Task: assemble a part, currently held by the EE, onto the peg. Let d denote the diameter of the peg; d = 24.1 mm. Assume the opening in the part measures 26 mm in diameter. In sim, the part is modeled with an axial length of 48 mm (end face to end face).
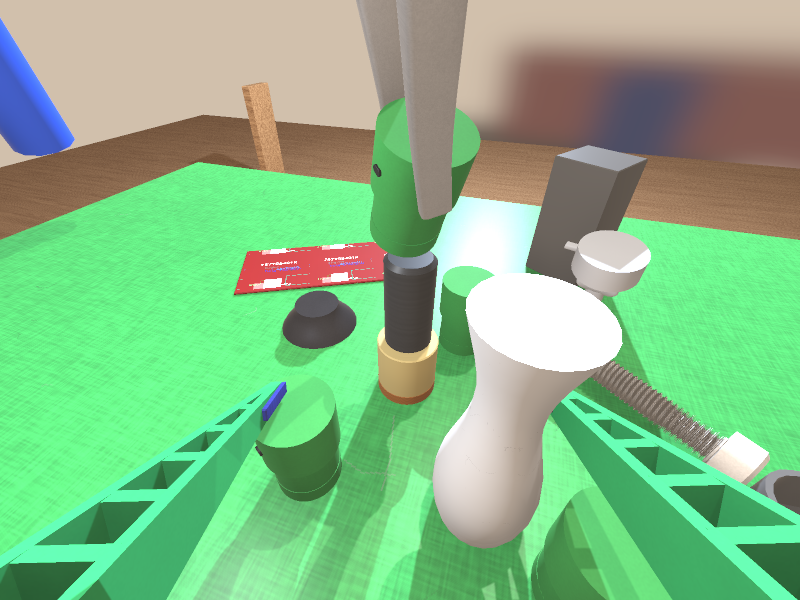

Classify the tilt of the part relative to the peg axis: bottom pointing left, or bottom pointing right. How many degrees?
Left, 9°
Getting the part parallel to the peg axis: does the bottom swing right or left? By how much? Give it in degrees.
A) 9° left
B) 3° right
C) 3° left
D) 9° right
D
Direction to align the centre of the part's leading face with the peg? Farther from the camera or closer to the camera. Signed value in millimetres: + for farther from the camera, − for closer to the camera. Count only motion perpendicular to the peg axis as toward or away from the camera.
-4
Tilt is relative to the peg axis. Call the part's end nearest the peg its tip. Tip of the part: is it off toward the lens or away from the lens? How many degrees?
Away from the lens, 24°
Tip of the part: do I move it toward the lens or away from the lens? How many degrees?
Toward the lens, 24°
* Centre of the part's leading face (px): (404, 229)
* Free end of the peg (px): (410, 256)
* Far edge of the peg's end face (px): (410, 244)
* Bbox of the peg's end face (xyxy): [387, 244, 433, 268]
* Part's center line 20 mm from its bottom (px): (412, 195)
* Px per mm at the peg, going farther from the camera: 1.2
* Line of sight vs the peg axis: 59°
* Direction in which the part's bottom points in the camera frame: [-0.15, 0.46, 0.88]
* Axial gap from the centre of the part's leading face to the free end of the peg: 11 mm
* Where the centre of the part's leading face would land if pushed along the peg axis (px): (403, 251)
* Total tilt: 25°
